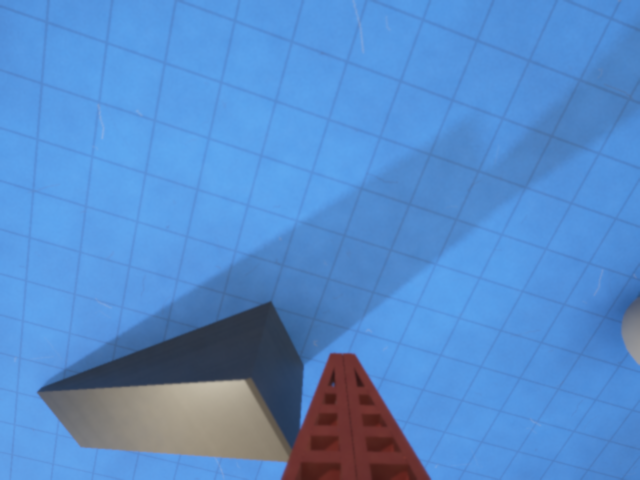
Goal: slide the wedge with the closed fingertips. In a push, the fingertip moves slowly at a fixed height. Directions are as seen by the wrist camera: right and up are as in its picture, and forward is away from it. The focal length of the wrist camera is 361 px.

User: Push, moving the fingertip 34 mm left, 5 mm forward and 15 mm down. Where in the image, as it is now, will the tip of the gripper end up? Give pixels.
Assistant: (245, 396)

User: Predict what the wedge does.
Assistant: It slides along with almost no turn.
